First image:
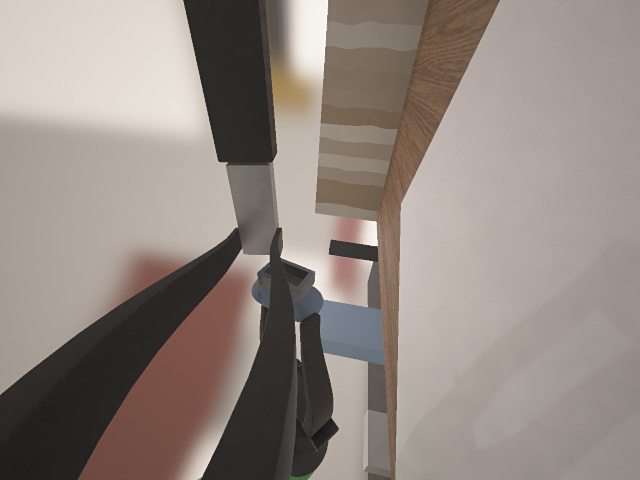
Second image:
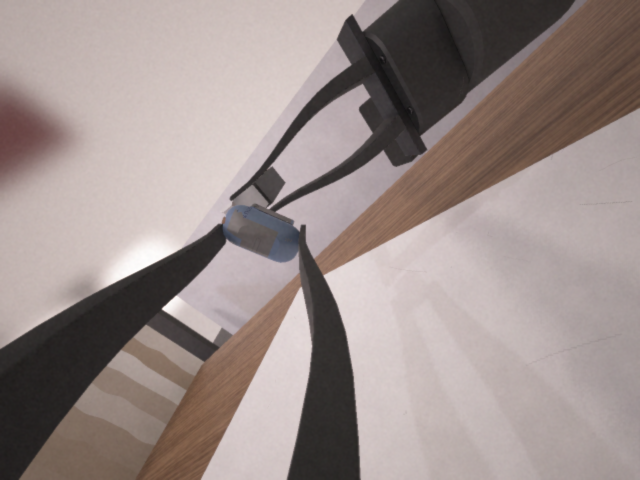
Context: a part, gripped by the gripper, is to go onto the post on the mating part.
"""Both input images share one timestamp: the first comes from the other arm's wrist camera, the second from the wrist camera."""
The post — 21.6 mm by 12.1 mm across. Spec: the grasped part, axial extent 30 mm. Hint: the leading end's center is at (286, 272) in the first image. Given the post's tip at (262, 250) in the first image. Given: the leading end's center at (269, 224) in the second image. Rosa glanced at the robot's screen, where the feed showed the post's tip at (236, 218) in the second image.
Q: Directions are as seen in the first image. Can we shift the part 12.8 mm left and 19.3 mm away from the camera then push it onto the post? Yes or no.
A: No. Swing the part's tail end 3° right, pivoting on its leading end. Twist it 28° clockwise, as seen from its tail end. Then make that move, and slide it straight on.
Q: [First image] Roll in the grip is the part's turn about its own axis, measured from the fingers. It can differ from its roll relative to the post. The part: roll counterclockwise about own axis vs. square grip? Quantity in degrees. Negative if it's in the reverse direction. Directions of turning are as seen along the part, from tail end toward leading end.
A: -24
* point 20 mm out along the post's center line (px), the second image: (226, 229)
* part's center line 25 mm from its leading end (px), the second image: (260, 237)
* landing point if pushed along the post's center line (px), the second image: (270, 222)
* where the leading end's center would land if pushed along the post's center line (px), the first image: (286, 267)
